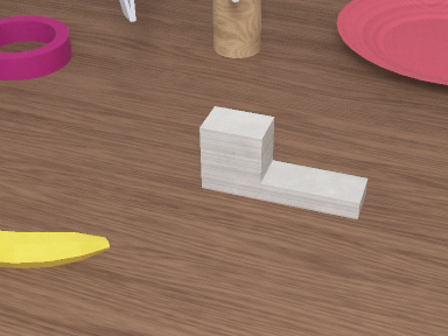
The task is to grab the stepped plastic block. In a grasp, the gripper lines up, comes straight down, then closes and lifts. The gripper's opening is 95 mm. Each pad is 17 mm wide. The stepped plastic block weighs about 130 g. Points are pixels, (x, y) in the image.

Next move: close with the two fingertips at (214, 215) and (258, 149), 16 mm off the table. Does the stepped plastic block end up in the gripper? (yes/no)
yes
